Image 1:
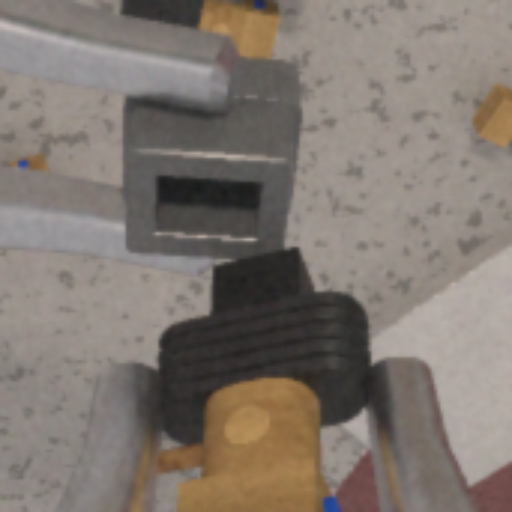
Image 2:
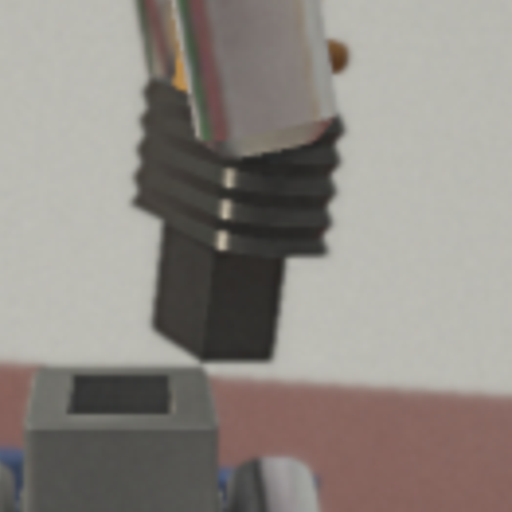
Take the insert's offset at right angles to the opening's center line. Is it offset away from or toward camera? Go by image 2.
Away

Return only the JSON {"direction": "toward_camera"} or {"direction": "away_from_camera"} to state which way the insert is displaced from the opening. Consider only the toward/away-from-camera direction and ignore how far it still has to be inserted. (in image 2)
{"direction": "away_from_camera"}

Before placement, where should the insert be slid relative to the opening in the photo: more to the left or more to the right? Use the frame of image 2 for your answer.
It should be slid more to the left.

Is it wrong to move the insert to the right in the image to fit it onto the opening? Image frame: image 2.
Yes

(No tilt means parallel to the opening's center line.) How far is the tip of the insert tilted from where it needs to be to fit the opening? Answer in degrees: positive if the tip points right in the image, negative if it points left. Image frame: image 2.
-6°

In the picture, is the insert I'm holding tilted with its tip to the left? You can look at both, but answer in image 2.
Yes

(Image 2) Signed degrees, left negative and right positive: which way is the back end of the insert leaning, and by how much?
+6°
